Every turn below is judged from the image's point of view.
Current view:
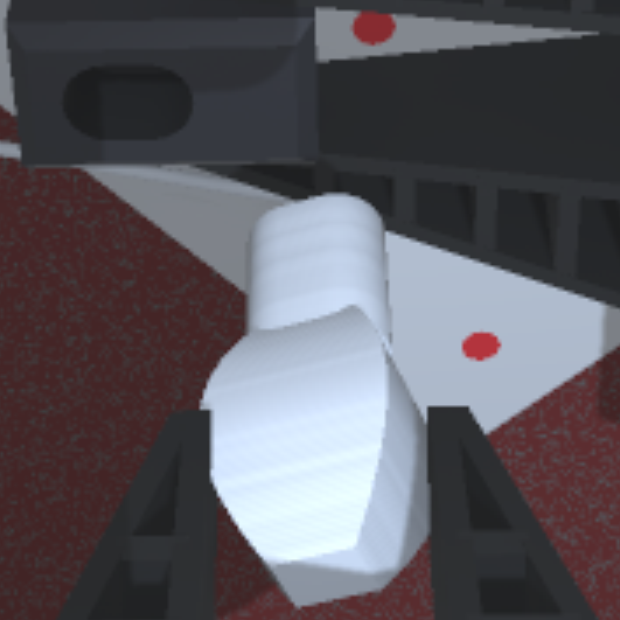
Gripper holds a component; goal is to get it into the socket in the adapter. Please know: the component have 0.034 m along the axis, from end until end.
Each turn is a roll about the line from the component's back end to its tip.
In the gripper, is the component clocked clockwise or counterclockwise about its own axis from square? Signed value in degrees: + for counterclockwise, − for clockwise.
+19
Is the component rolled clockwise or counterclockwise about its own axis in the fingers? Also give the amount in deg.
Counterclockwise, 19°
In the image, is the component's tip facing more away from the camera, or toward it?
Away
